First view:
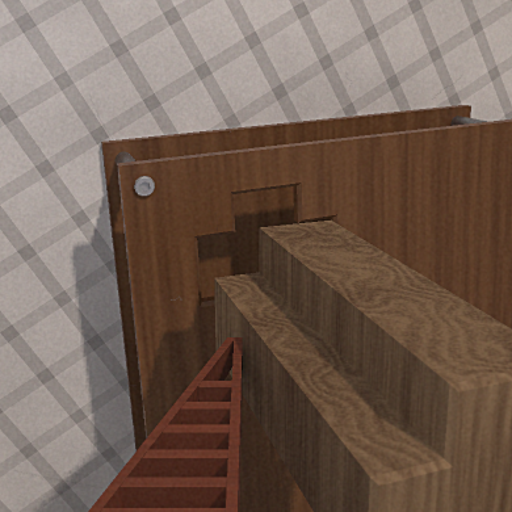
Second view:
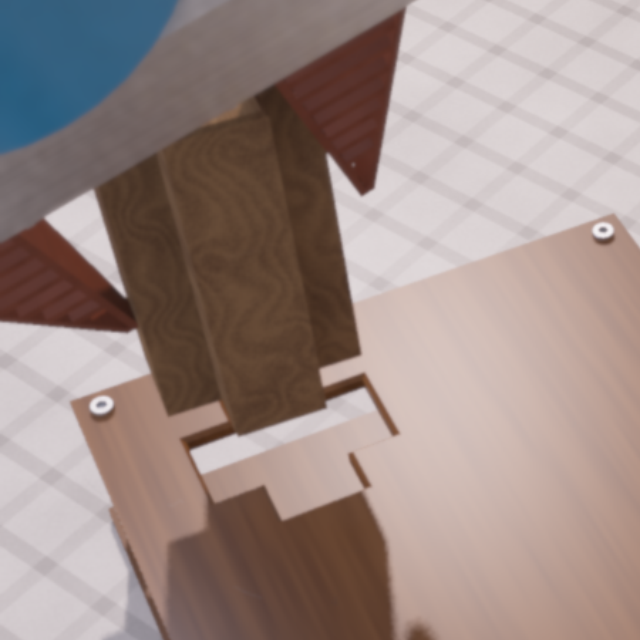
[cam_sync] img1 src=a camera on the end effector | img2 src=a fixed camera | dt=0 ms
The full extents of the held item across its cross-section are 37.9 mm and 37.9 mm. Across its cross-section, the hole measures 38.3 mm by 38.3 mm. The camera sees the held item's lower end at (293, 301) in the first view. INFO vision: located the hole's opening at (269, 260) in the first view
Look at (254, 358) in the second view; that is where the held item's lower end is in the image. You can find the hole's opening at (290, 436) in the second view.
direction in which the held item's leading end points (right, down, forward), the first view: [-0.32, -0.23, 0.92]
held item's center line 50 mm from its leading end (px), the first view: (412, 419)
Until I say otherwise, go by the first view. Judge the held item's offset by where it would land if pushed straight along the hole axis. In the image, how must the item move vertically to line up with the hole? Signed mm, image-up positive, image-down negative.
+1.2 mm
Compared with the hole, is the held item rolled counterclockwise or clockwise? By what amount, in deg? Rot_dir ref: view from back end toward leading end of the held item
clockwise, 3°
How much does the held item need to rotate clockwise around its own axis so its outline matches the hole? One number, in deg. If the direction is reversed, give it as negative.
-3
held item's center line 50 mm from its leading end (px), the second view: (205, 157)
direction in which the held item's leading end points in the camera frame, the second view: [-0.01, 0.65, 0.76]
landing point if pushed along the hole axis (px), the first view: (257, 265)
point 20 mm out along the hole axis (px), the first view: (298, 286)
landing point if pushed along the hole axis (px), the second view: (274, 445)
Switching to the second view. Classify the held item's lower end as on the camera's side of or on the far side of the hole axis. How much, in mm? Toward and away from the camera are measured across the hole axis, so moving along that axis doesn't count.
camera's side, 1.6 mm
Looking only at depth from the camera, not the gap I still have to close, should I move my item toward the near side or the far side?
Toward the far side.
